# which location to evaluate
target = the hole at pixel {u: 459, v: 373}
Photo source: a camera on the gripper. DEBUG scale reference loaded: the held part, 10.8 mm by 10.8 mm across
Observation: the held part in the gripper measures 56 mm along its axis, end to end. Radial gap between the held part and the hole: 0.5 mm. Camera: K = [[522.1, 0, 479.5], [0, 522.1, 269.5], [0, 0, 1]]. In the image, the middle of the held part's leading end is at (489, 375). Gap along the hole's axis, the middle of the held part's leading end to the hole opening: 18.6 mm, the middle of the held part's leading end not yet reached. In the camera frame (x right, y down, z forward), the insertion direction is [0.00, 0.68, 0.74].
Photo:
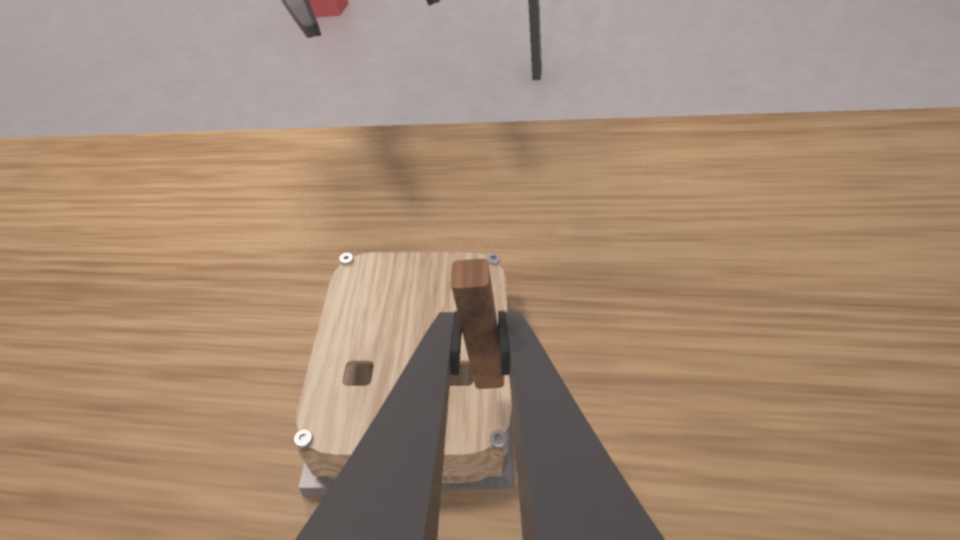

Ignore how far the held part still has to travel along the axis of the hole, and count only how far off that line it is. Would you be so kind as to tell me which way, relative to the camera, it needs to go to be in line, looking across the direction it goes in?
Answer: Away from the camera
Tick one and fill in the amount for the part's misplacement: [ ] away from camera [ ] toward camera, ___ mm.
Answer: Toward camera, 12.6 mm
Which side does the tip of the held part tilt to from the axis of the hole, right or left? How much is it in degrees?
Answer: 7 degrees right
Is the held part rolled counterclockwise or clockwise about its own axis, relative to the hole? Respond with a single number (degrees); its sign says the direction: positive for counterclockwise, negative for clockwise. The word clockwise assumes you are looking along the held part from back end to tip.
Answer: 0
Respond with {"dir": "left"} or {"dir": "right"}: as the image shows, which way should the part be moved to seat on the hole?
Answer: {"dir": "left"}
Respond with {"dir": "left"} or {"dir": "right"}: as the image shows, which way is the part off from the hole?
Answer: {"dir": "right"}
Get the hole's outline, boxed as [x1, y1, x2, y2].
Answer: [444, 360, 473, 385]
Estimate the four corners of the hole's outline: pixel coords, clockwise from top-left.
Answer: (445, 360), (473, 360), (473, 385), (444, 385)
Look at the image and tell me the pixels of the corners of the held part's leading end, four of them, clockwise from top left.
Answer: (474, 363), (503, 361), (504, 387), (474, 389)
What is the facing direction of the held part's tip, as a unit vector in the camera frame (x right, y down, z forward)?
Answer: [0.11, 0.67, 0.73]
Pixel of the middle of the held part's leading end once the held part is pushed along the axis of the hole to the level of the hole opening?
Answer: (488, 400)
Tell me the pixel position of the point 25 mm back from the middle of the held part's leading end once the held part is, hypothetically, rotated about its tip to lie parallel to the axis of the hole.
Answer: (490, 335)
